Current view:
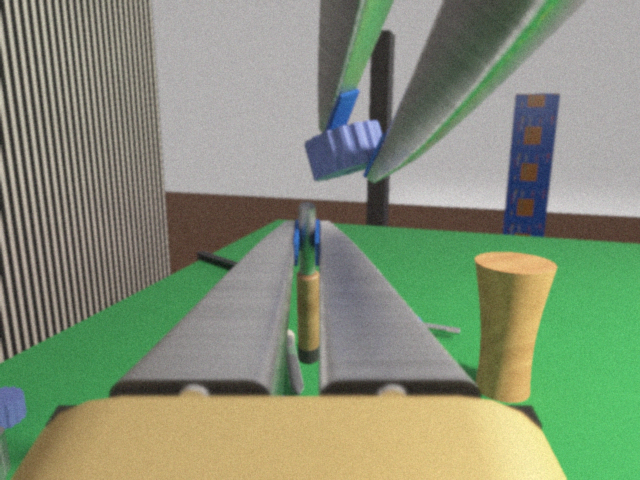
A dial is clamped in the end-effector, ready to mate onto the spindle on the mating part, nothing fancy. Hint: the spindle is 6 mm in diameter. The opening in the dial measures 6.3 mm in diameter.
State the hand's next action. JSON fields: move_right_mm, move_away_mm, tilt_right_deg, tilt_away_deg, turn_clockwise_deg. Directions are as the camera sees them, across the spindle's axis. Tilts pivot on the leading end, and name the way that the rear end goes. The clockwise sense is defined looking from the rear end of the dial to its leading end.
{"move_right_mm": -15.9, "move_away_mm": -14.1, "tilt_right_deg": 17, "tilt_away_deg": -26, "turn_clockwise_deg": 0}

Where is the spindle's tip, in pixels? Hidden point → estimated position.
(306,204)

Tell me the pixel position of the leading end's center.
(351,170)

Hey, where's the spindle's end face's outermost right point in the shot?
(312,204)

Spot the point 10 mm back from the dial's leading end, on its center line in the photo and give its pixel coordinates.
(343,144)

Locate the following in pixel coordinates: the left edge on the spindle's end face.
(300,204)

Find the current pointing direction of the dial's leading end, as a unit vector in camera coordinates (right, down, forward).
[0.27, 0.96, 0.02]

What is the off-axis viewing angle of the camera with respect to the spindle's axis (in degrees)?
66

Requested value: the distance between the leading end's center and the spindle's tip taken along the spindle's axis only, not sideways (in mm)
7.7

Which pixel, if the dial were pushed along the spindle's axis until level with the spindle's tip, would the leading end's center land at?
(350,189)
